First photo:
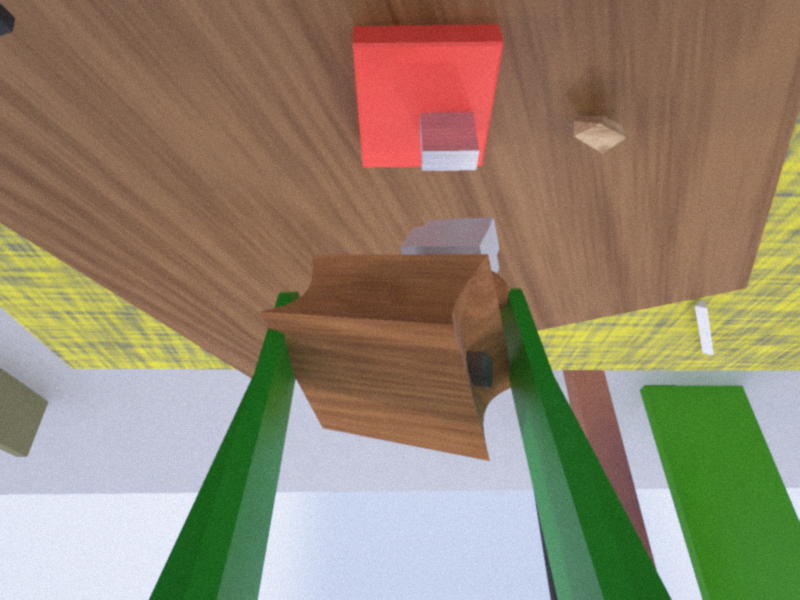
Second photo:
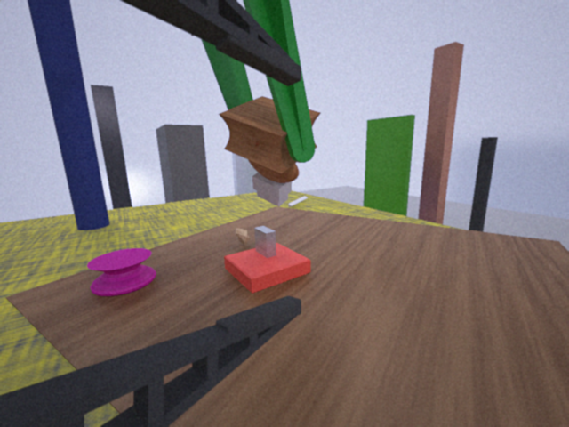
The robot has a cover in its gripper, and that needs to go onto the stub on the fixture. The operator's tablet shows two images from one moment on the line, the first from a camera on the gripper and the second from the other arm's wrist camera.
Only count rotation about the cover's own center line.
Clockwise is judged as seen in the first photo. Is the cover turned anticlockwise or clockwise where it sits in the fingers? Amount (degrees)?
anticlockwise, 16.4°
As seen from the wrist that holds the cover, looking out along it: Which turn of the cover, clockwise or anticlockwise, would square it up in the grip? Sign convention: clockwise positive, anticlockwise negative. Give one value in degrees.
16.4
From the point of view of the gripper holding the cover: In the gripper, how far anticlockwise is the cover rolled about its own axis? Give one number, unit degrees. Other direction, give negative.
16.4
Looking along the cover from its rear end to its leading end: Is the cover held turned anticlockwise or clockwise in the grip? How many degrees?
anticlockwise, 16.4°
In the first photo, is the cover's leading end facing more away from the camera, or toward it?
away
